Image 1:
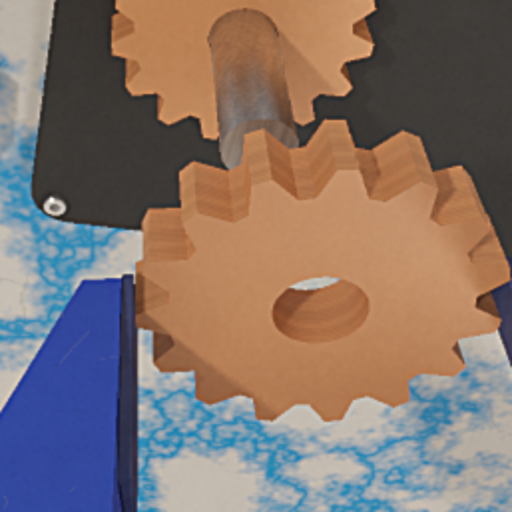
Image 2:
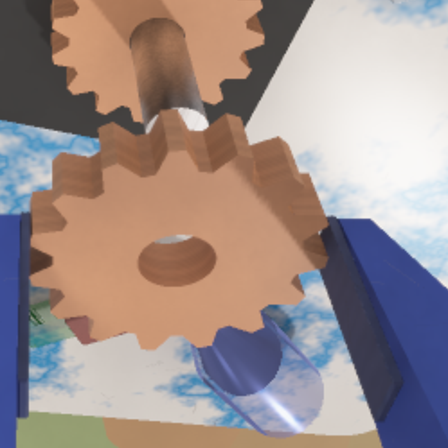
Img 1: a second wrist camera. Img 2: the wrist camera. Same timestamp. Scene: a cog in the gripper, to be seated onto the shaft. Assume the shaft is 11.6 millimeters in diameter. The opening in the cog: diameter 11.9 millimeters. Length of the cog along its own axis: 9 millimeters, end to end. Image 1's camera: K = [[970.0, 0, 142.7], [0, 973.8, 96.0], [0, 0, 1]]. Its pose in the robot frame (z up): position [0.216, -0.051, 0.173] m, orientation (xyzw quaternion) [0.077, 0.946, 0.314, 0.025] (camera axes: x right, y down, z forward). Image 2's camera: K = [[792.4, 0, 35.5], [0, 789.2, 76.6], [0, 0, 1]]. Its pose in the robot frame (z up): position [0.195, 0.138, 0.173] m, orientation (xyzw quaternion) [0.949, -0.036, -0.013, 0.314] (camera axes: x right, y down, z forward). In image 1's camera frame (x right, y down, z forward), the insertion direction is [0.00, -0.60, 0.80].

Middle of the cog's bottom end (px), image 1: (310, 257)
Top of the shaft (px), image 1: (259, 149)
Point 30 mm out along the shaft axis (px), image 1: (283, 307)
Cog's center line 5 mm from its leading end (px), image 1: (315, 287)
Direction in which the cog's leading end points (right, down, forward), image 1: [0.00, -0.60, 0.80]
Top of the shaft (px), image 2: (177, 132)
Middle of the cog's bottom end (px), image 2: (169, 218)
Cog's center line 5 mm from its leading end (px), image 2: (173, 242)
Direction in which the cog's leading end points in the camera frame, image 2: [0.00, -0.60, 0.80]
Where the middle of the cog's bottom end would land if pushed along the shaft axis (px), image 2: (153, 130)
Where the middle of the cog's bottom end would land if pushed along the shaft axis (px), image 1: (289, 150)

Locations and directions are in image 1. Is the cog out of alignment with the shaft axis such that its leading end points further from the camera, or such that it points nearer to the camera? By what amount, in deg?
0°

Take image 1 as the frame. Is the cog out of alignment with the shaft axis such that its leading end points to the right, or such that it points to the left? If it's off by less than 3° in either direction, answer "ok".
ok

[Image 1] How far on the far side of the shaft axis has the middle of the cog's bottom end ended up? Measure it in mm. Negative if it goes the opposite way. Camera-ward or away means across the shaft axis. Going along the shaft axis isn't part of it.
1

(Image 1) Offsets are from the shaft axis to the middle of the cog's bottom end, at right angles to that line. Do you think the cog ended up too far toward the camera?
No

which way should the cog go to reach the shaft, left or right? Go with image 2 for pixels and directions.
right

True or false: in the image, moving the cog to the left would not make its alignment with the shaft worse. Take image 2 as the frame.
False
